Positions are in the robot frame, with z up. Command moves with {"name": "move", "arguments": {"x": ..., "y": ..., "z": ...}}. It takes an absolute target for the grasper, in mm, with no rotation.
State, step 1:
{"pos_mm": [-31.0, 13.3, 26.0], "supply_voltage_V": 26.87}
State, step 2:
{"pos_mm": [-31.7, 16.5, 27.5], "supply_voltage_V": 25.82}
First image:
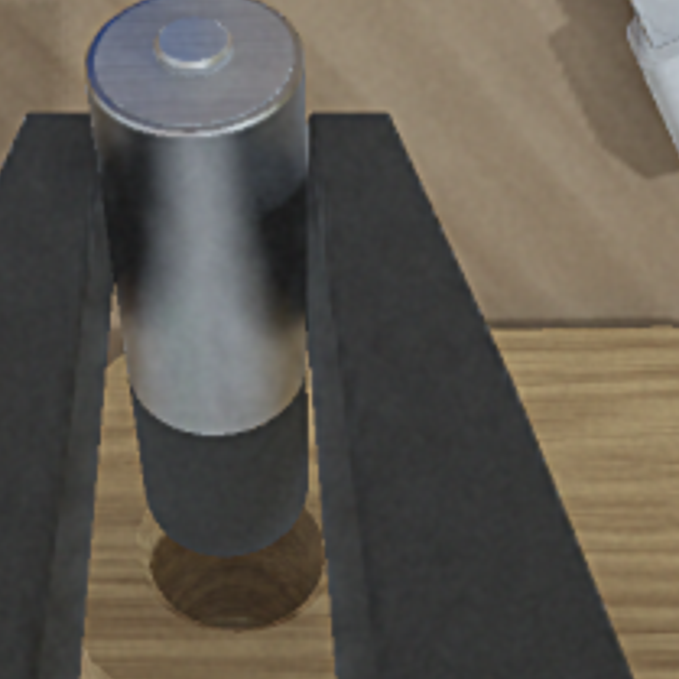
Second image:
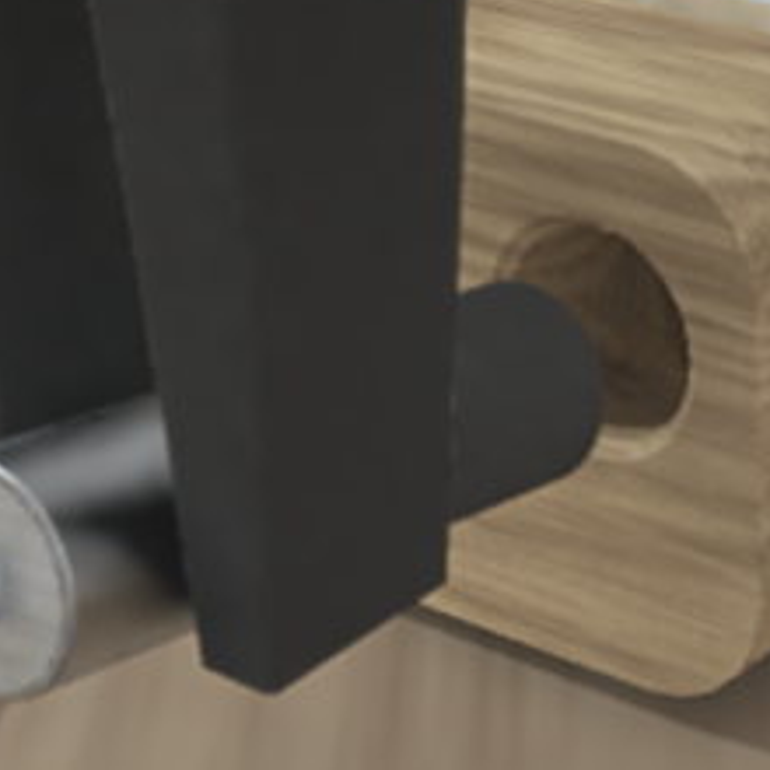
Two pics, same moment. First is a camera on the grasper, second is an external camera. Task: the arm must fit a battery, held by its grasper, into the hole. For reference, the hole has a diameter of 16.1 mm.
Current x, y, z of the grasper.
[-31.7, 16.5, 27.5]

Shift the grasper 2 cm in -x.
{"name": "move", "arguments": {"x": -51.7, "y": 16.5, "z": 27.5}}

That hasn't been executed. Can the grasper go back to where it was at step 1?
{"name": "move", "arguments": {"x": -31.0, "y": 13.3, "z": 26.0}}

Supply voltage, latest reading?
25.82 V
